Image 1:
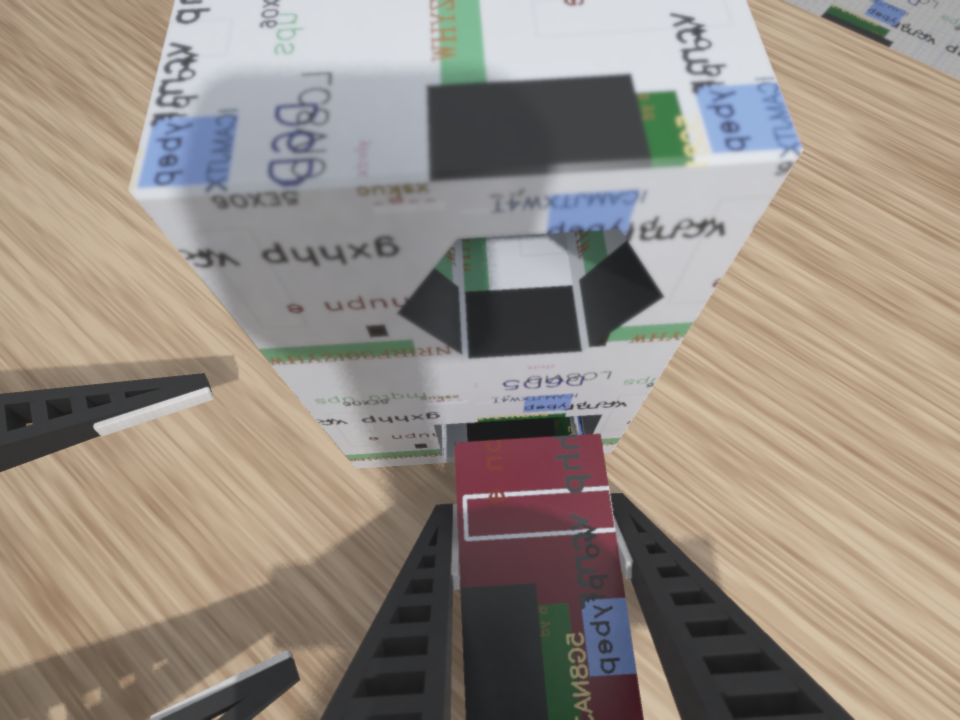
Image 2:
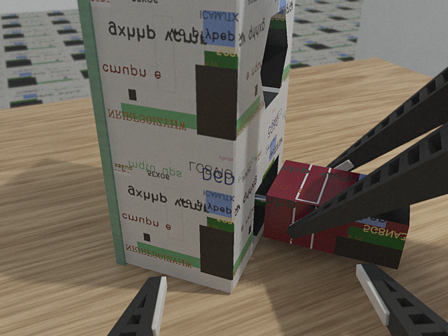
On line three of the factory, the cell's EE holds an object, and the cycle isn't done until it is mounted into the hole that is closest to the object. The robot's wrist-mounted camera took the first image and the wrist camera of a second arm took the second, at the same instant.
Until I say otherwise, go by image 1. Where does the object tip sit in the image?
(525, 451)

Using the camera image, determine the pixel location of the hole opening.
(516, 437)

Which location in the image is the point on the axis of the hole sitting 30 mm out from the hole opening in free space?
(525, 549)

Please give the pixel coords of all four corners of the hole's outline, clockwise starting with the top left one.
(433, 424), (602, 414), (585, 448), (442, 457)

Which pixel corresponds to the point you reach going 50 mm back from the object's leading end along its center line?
(544, 652)

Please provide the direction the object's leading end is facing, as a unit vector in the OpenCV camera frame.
[-0.06, -0.90, 0.42]

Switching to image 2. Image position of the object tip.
(275, 196)

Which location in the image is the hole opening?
(266, 197)

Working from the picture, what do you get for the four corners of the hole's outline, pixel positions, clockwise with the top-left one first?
(279, 153), (275, 200), (252, 245), (254, 193)

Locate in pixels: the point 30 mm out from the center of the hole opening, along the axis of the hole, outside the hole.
(323, 209)

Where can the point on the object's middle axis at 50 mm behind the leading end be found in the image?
(373, 217)

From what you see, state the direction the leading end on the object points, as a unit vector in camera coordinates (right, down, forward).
[-0.93, -0.19, 0.31]

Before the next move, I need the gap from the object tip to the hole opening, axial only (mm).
4.1 mm

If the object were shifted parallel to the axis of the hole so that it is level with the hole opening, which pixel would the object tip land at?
(267, 195)

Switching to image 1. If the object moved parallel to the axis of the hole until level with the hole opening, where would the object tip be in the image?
(523, 437)

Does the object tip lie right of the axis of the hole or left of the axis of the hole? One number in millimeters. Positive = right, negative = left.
+2.2

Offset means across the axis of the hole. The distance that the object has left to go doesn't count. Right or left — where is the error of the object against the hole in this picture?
Right

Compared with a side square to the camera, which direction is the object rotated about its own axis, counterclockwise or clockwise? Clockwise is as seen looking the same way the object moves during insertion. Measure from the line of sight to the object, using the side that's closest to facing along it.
Clockwise

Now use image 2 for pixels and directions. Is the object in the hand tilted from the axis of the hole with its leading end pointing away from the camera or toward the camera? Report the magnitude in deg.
0.0°
